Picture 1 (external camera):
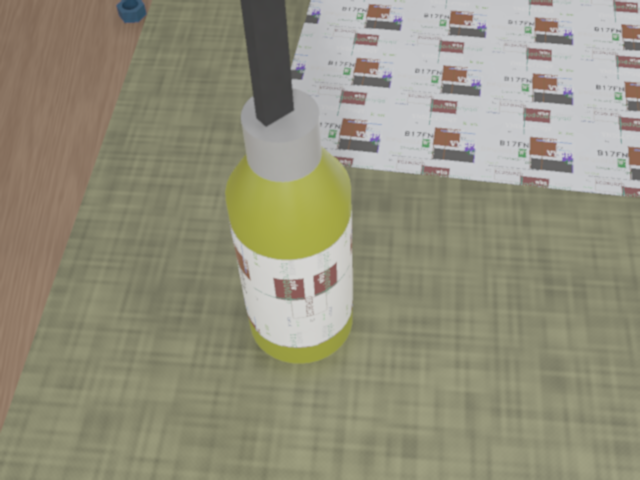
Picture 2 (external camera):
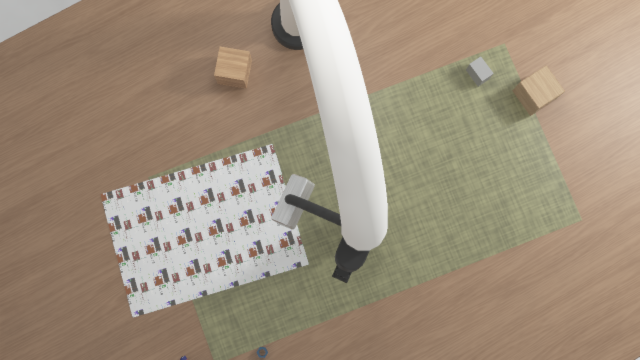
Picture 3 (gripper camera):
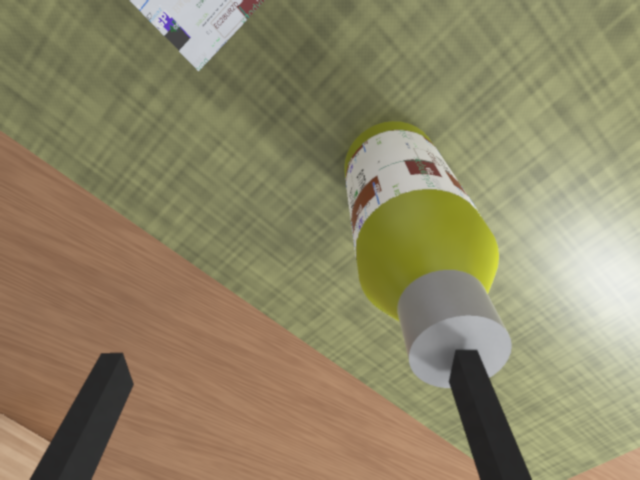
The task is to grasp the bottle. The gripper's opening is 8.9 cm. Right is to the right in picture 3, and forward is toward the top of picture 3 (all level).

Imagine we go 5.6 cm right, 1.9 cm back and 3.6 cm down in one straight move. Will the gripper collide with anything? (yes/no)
yes
